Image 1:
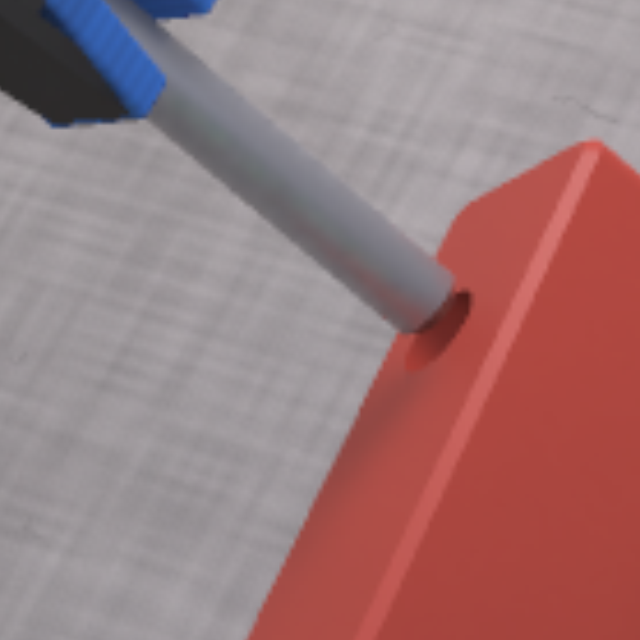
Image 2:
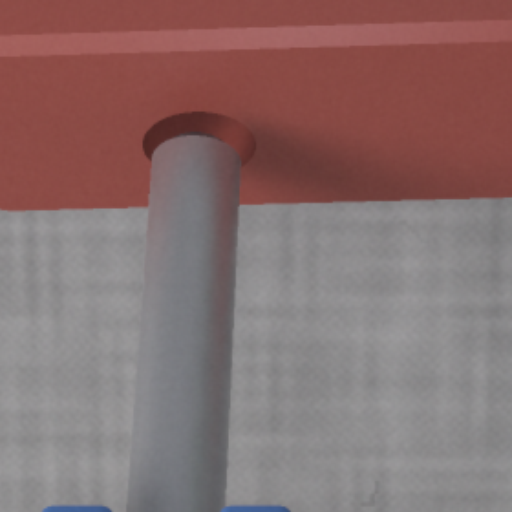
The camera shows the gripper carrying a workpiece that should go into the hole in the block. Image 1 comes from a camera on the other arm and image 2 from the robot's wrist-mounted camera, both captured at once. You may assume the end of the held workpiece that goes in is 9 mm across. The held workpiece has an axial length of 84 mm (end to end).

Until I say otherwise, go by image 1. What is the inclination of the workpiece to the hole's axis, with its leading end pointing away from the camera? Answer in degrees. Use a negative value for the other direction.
-1
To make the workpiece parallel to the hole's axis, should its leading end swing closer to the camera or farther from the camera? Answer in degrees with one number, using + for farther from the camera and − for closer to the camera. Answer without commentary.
1
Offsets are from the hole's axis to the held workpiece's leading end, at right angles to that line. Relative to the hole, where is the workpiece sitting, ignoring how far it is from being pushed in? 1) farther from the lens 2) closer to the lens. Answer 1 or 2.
2
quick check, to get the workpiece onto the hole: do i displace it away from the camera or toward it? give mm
away from the camera, 2.3 mm
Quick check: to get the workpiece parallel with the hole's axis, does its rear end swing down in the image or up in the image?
Down
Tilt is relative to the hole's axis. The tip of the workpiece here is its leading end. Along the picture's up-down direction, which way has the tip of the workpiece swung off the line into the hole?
Downward
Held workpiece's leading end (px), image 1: x=437, y=312
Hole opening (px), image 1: x=438, y=331
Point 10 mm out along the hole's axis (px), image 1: x=373, y=280
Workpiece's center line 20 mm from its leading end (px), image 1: x=307, y=203
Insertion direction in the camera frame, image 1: [0.74, 0.58, 0.34]
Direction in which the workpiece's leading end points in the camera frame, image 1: [0.72, 0.61, 0.32]
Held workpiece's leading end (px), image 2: x=197, y=148
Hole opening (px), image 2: x=199, y=145
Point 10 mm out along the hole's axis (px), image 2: x=198, y=227
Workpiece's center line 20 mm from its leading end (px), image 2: x=187, y=319
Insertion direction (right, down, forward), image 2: [0.00, -0.89, 0.46]
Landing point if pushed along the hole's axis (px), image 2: x=197, y=130
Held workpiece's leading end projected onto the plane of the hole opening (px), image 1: x=451, y=324
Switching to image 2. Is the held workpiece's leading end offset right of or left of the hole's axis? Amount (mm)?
0.2 mm left
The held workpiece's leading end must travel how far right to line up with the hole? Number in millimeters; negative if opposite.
0.2
